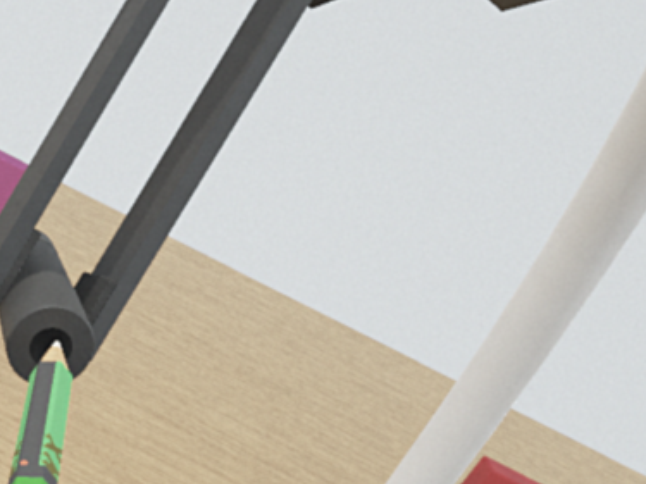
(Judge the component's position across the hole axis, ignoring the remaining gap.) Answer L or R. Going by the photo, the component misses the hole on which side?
R
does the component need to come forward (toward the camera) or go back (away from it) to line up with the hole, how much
back, 1.3 mm
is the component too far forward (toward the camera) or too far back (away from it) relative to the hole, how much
too far forward, 1.3 mm
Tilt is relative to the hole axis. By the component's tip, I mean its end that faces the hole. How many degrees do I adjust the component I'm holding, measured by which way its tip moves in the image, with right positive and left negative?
-14.9°
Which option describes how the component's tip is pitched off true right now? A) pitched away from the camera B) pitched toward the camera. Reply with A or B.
B
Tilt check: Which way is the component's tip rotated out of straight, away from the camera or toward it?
The tip is rotated 3.4° toward the camera.
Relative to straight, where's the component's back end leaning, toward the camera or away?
It's leaning away from the camera.
